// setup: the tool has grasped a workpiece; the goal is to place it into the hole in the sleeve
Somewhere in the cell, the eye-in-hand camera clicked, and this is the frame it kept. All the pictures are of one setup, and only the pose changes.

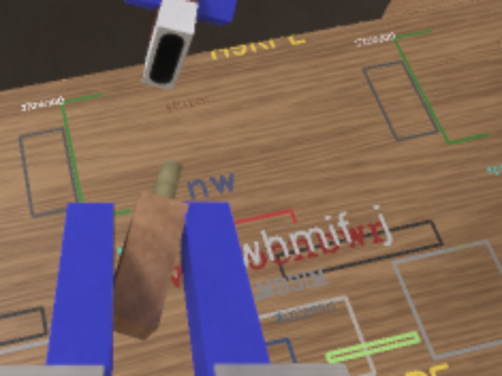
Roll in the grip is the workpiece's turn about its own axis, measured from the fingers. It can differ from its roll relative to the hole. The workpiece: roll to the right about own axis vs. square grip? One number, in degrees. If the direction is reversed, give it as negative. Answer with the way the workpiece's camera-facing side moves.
+6

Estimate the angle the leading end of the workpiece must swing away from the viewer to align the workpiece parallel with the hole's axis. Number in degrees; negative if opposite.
+9
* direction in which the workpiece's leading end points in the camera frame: [0.27, -0.87, 0.42]

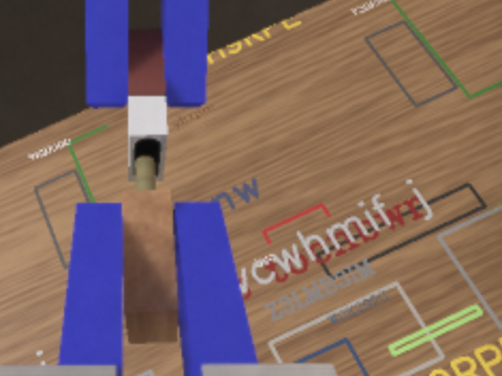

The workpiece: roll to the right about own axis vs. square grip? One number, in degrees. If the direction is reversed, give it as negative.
-3

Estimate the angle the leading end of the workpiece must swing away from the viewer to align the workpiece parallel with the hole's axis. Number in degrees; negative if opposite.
-2
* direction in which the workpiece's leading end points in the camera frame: [-0.02, -0.83, 0.56]

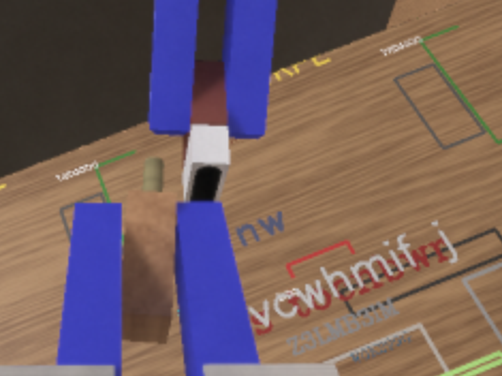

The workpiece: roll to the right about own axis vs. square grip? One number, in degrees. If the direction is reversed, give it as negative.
0

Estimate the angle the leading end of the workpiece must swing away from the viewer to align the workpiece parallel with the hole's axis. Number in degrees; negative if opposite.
+2
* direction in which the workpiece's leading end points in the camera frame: [0.08, -0.85, 0.53]

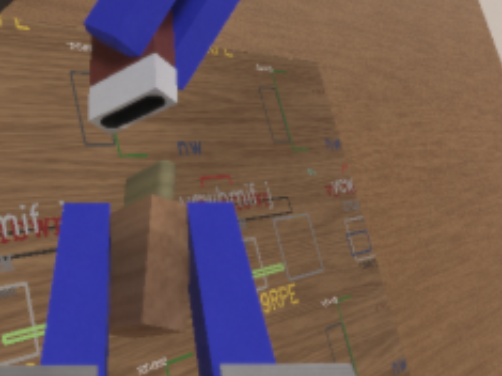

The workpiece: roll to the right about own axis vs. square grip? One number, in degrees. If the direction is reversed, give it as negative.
+30

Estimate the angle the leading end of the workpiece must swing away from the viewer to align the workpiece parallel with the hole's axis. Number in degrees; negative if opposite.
+7
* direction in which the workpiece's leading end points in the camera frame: [0.09, -0.90, 0.42]

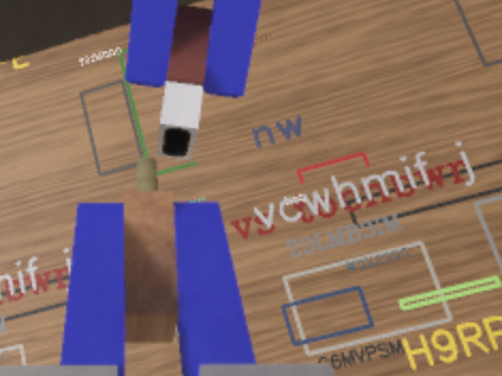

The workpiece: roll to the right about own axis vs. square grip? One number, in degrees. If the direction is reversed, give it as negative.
0

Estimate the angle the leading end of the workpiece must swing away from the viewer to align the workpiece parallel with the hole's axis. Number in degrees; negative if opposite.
-11
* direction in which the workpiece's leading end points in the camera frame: [-0.01, -0.85, 0.53]

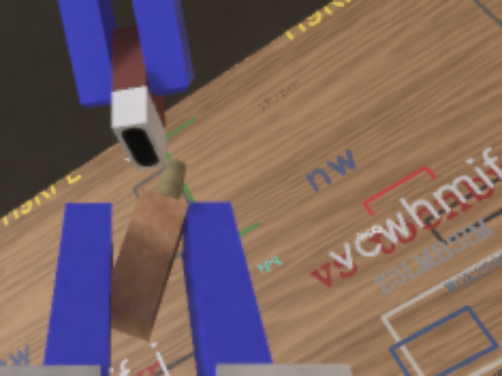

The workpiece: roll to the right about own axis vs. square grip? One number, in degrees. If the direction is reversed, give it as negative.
-1

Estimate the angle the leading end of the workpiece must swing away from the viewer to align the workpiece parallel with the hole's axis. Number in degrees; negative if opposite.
+5
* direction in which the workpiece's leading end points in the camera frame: [0.32, -0.85, 0.41]

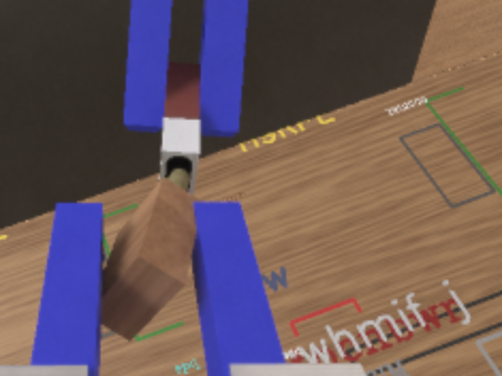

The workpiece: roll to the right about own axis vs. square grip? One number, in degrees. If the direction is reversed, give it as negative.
+30

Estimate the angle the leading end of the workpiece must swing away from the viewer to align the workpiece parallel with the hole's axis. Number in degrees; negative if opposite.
-17
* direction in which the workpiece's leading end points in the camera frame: [0.22, -0.50, 0.84]
